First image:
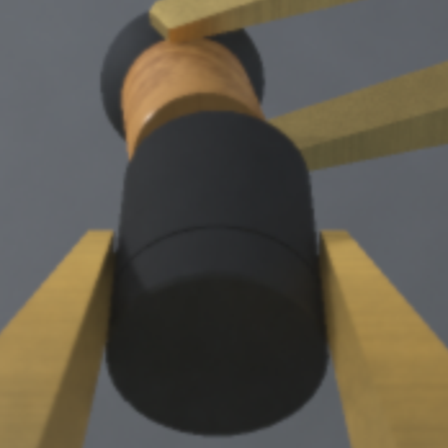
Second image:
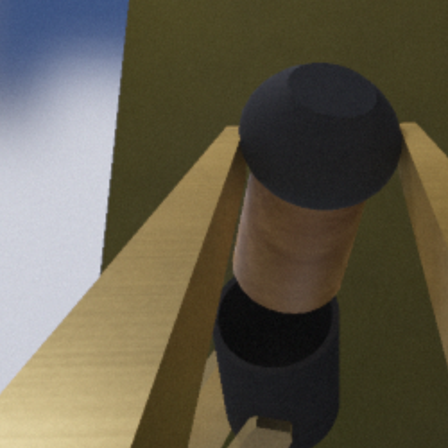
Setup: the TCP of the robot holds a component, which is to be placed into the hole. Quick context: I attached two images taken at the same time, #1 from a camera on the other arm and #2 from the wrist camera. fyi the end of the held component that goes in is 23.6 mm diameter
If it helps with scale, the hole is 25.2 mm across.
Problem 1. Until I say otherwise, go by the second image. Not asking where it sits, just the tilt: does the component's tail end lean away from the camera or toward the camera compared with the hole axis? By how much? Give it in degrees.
Away, 6°
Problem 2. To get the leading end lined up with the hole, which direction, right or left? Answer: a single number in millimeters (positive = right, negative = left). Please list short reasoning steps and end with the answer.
Leading end at (287, 270), hole at (275, 314)
Gap along the axis ≈ 12.6 mm
Pushed straight in, it lands at (289, 304)
Its miss has a component of 14.4 px right
Scale that way ≈ 4.56 px/mm
Offset = 14.4 / 4.56 = 3.2 mm
Answer: -3.2
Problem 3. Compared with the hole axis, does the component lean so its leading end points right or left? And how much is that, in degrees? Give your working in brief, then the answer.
Leading end at (287, 270)
30 mm back along its center line: (313, 163)
If it were straight, that would be at (280, 174)
The difference has a component of 34.1 px right
At about 5.23 px/mm, that's 34.1 / 5.23 = 6.5 mm
Its tail end leans asin(6.5 / 30) = 13° that way, so its leading end points left
Answer: Left, 13°
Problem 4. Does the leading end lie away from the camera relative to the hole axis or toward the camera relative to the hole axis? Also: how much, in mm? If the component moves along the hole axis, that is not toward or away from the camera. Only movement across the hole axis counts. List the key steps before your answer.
The second image: leading end at (287, 270), hole at (275, 314)
The first image: leading end at (202, 158), hole at (217, 189)
Let g be the gap along the axis, d the offset away from the second image's camera, and s the offset to the right in the second image
s ≈ 3.2 mm
In the second image it looks 8.6 mm out along the axis: 0.55 g + 0.83 d - 0.01 s = 8.6
In the first image it looks -2.3 mm across the axis (right is positive): -1.0 d - 0.09 s = -2.3
Solving: g = 12.7 mm, d = 2.0 mm
Answer: Away, 2.0 mm
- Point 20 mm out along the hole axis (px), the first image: (217, 117)
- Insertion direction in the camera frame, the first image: [0.00, 0.54, -0.84]
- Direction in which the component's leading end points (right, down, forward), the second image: [-0.20, 0.83, 0.52]
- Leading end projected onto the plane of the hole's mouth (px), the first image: (201, 204)
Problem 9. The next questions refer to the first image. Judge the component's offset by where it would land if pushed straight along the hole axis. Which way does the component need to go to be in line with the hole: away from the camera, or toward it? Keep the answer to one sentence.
It needs to go toward the camera.
